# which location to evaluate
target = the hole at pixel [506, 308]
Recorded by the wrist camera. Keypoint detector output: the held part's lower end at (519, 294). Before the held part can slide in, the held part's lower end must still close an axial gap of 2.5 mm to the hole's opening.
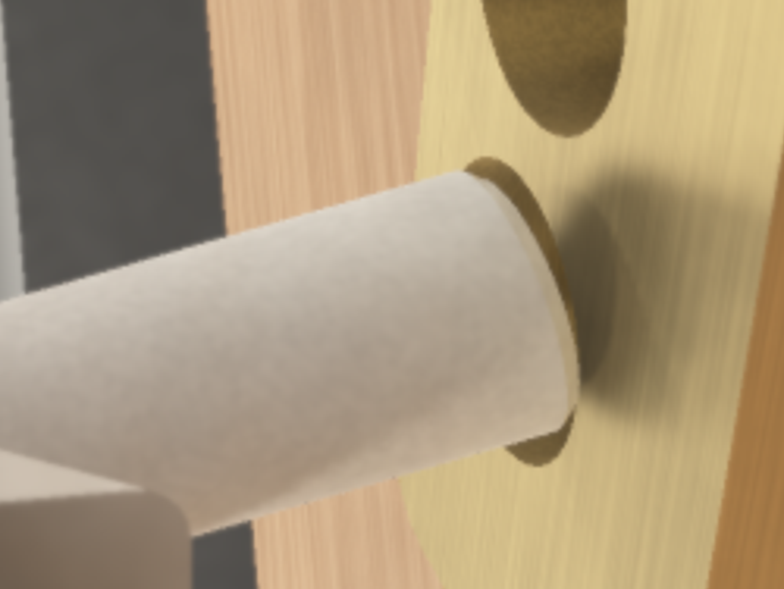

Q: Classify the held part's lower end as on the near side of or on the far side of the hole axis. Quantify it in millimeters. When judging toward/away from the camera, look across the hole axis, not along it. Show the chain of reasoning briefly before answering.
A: Tip at (519, 294), hole at (506, 308)
Gap along the axis ≈ 2.5 mm
Pushed straight in, it lands at (564, 290)
Its miss has a component of 59.9 px to the near side
Scale that way ≈ 7.48 px/mm
Offset = 59.9 / 7.48 = 8.0 mm
Answer: 8.0 mm to the near side
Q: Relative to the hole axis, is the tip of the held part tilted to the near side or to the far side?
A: Near side
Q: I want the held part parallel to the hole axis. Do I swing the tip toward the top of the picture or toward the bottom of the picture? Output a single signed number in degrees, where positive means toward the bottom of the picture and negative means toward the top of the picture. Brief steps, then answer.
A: Tip at (519, 294)
20 mm back along its center line: (160, 397)
If it were straight, that would be at (151, 326)
The difference has a component of 73.1 px toward the bottom of the picture
At about 19.49 px/mm, that's 73.1 / 19.49 = 3.8 mm
Its tail end leans asin(3.8 / 20) = 11° that way, so its tip points toward the top of the picture
Answer: +11
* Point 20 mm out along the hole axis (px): (164, 338)
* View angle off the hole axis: 68°
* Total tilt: 12°
